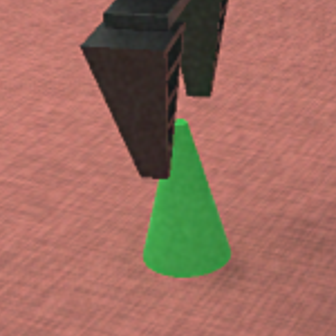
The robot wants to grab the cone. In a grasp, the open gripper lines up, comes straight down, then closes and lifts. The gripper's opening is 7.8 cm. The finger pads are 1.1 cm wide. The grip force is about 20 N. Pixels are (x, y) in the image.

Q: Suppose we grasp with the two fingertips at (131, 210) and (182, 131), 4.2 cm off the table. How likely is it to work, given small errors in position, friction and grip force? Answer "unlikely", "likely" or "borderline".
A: borderline
